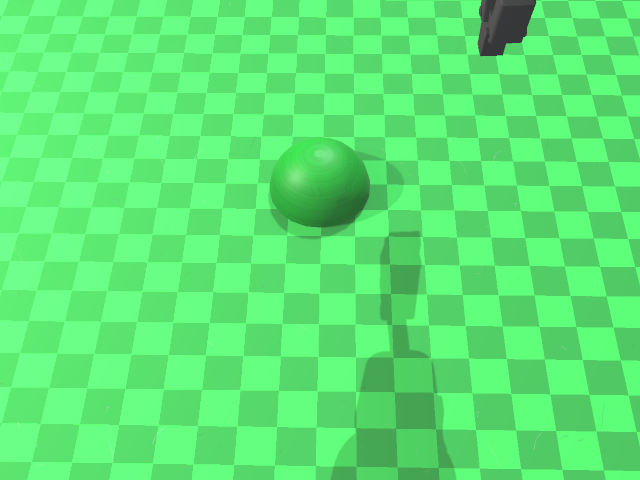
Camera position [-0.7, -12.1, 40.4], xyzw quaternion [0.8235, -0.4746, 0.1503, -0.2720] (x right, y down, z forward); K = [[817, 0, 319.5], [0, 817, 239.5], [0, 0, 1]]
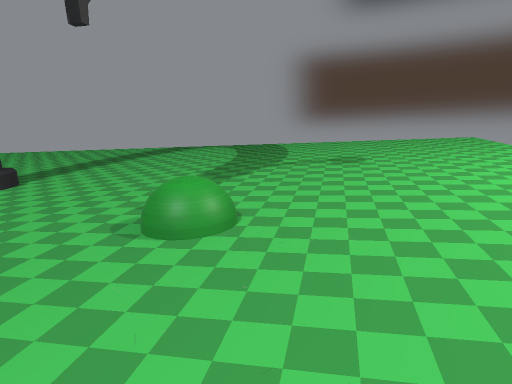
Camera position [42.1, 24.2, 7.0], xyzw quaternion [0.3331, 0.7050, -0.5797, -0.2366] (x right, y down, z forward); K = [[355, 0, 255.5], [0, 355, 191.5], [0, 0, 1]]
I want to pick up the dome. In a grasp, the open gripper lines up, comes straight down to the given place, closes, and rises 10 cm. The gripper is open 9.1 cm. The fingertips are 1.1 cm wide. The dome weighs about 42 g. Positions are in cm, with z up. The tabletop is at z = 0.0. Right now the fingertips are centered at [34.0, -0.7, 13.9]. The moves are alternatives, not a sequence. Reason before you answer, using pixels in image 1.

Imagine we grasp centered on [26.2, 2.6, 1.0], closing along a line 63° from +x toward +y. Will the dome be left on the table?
Open fingertips: [302, 169] and [385, 267]
Their height above the table: 1.0 cm
Way in: a finger hits the dome at [306, 145].
Answer: Yes.

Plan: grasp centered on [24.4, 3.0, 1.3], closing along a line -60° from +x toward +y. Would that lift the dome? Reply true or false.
Open fingertips: [245, 231] and [397, 230]
Their height above the table: 1.3 cm
Way in: clear.
Between the pads: nothing. They close 1.0 cm to the side of it.
Answer: false
